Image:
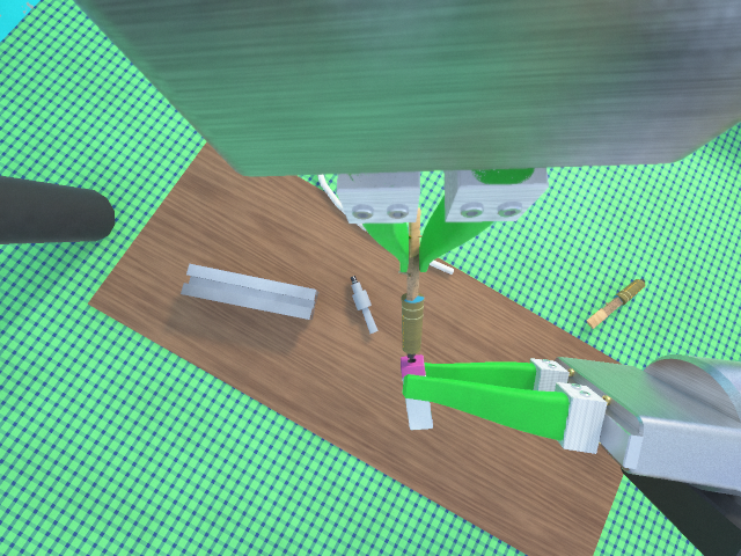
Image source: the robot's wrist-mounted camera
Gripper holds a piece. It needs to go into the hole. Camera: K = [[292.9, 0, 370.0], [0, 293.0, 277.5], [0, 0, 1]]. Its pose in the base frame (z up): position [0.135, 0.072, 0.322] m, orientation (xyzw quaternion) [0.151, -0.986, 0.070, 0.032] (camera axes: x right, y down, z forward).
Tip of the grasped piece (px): [411, 355]
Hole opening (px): [411, 360]
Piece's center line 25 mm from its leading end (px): [412, 320]
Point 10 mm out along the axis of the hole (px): [409, 345]
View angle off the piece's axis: 52°
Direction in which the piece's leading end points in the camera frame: [0.03, 0.92, 0.39]
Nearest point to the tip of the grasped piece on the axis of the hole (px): [410, 353]
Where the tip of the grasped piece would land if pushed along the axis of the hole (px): [412, 362]
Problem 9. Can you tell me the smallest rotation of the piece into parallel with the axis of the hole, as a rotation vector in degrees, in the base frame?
[16, 9, 4]
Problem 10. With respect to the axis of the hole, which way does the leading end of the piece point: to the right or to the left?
Left
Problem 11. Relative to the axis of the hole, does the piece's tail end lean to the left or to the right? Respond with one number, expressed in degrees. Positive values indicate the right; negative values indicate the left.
8
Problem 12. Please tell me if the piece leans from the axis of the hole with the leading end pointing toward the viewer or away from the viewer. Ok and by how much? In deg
Away, 17°
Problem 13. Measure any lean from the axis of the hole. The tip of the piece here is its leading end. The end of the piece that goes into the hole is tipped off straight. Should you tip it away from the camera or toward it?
toward
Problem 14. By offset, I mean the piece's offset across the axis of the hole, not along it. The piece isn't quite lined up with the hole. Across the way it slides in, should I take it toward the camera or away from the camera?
away
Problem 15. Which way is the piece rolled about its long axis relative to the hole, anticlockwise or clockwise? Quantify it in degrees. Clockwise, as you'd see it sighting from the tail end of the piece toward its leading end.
Unclear from this view: probably between 37° clockwise and 13° anticlockwise. I'd look again from closer, or from another side.
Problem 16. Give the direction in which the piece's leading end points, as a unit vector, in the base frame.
[-0.33, 0.80, -0.50]
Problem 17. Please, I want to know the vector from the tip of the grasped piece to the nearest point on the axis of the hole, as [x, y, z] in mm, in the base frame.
[-0.2, -1.0, -3.6]
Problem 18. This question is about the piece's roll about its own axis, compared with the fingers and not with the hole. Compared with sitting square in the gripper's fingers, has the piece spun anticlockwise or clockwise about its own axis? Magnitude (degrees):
Can't tell exactly from this view: somewhere between 51° clockwise and 0°. I'd look again from closer, or from another side.
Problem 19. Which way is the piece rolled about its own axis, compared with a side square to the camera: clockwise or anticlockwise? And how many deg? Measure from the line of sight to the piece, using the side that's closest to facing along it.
Unclear from this view: somewhere between 50° clockwise and 0°. A closer look or another angle would help.
